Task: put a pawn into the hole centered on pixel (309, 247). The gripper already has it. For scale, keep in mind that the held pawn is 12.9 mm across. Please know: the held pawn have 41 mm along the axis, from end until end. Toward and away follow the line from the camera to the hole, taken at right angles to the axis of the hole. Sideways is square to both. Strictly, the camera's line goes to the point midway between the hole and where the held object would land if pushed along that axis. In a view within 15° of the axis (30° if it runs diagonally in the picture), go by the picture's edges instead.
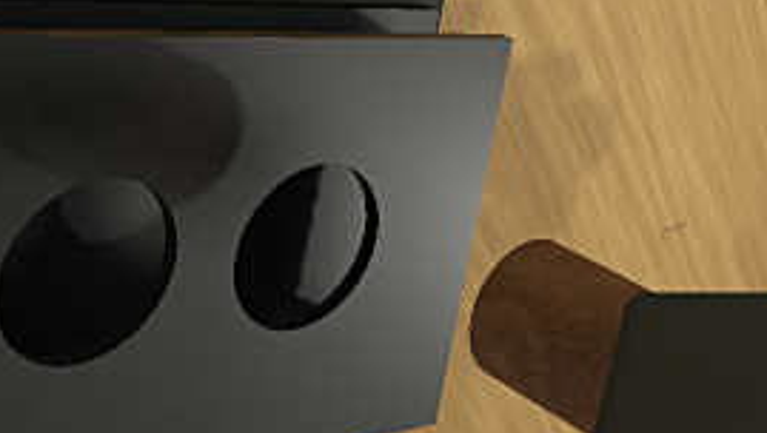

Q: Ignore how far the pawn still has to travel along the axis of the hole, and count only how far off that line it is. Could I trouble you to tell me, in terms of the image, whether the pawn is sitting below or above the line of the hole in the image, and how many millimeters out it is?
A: Above, 4.9 mm
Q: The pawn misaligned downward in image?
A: No
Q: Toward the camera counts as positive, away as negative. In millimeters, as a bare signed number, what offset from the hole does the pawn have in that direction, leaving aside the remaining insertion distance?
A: -7.2
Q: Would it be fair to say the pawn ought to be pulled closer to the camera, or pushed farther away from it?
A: pulled
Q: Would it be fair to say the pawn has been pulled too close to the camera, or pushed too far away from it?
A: pushed
